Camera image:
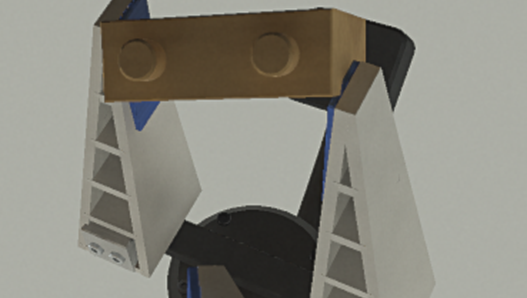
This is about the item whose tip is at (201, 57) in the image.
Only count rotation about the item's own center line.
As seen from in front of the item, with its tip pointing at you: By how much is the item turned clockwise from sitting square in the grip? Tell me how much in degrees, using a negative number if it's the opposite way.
-20
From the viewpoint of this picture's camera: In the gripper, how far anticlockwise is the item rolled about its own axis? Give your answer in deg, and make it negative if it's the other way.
20
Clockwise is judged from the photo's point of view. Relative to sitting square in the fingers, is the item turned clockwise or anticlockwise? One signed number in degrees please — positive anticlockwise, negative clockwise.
20
